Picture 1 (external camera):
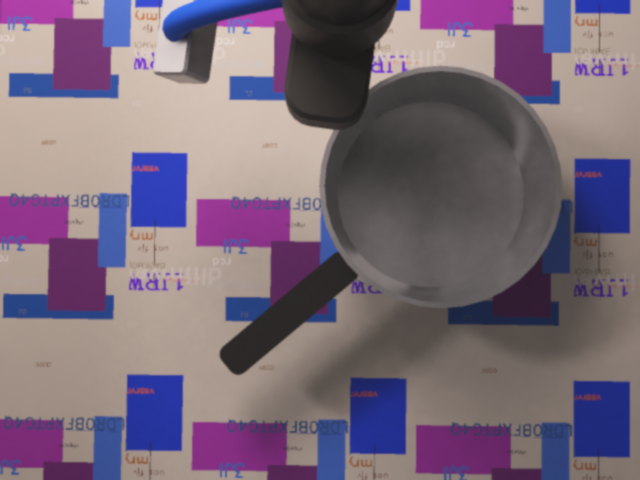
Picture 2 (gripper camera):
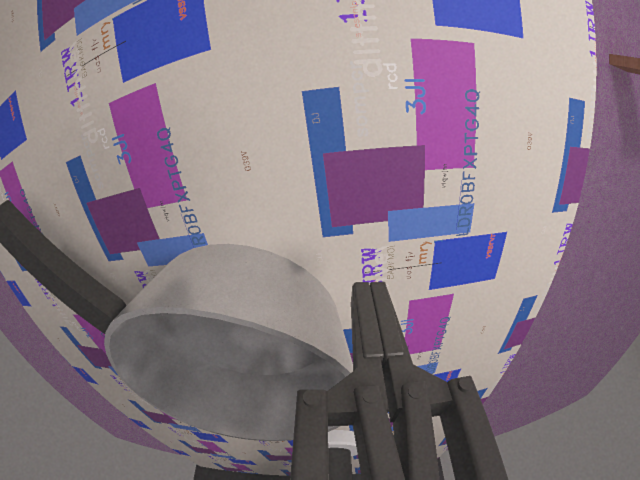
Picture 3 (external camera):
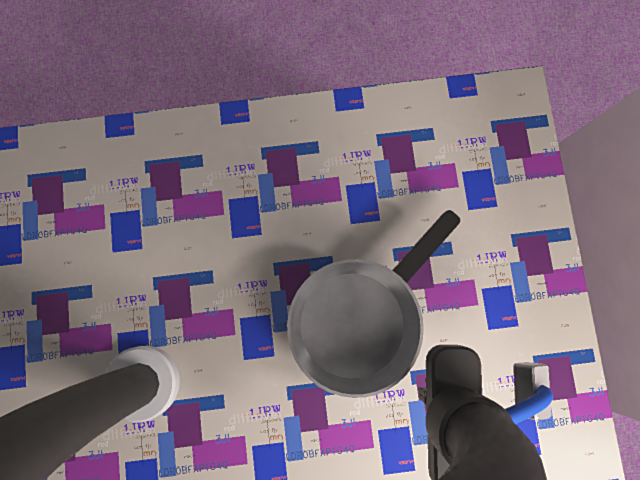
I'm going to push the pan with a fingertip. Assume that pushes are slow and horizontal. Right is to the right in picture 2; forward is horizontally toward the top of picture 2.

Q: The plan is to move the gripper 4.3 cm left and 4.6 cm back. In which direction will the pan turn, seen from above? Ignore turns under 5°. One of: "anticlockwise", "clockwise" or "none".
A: none

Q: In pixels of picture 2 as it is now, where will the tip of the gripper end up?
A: (272, 359)

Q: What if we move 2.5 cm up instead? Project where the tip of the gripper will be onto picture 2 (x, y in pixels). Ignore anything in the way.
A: (377, 344)

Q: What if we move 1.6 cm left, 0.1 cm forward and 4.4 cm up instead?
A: (329, 396)

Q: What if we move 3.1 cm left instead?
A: (289, 294)

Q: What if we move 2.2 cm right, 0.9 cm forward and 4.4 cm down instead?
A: (399, 220)

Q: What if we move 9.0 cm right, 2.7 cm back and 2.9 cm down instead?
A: (498, 286)

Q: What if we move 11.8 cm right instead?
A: (572, 279)

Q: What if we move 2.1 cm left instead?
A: (315, 294)

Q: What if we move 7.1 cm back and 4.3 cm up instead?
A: (358, 454)
